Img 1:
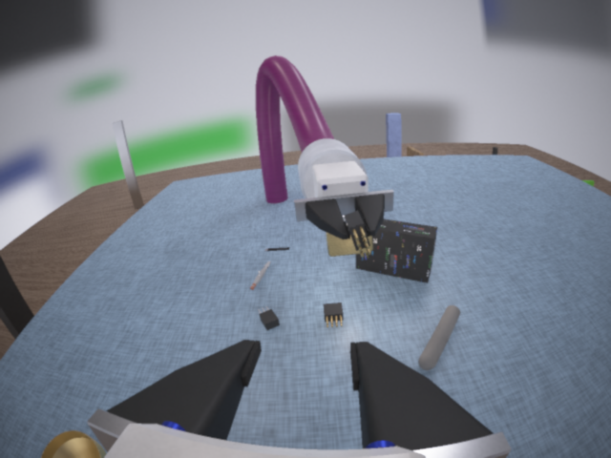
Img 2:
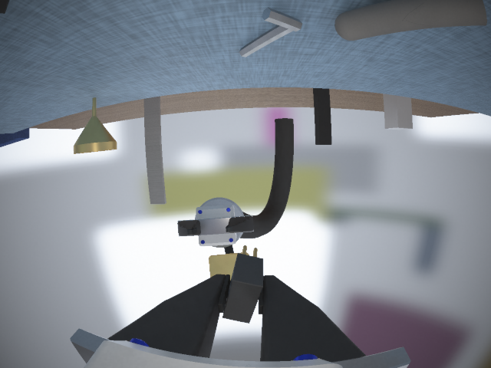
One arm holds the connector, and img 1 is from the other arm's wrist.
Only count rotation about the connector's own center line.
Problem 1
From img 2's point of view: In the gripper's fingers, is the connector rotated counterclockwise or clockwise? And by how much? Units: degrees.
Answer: Clockwise, 15°
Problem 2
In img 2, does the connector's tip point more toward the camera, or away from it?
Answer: Away
